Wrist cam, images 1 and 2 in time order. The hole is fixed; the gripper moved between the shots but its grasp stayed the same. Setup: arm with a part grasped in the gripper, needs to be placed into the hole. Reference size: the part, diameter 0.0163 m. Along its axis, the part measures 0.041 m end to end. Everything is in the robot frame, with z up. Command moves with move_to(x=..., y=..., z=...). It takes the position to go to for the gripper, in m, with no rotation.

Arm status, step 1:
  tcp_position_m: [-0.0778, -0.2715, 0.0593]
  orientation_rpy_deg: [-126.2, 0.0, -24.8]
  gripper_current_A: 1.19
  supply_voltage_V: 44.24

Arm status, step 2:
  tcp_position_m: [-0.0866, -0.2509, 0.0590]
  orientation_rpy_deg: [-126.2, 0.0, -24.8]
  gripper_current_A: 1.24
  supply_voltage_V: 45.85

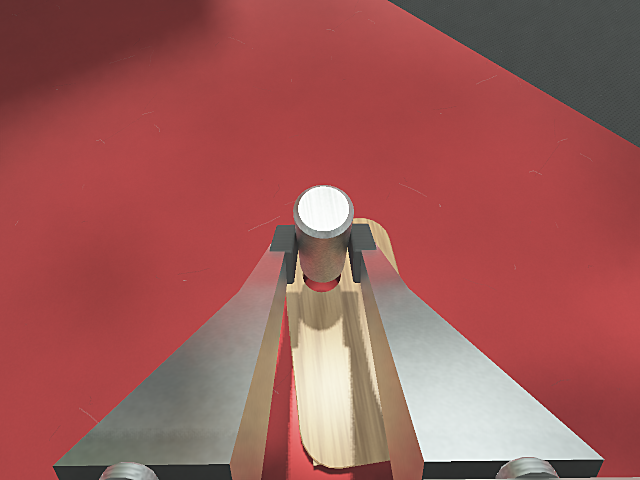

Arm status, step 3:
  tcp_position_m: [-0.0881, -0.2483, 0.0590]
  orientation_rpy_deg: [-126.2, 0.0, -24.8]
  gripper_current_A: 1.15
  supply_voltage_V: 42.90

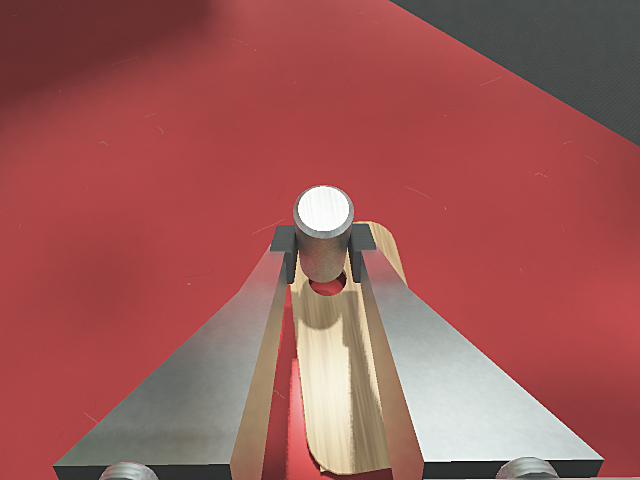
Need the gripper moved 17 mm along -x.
move_to(x=-0.1051, y=-0.2483, z=0.0590)
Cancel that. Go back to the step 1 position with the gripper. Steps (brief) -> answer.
Now at [-0.0881, -0.2483, 0.0590]
Move by [0.0103, -0.0232, 0.0003]
x: -0.0881 + 0.0103 = -0.0778
y: -0.2483 - 0.0232 = -0.2715
z: 0.0590 + 0.0003 = 0.0593
=> move_to(x=-0.0778, y=-0.2715, z=0.0593)
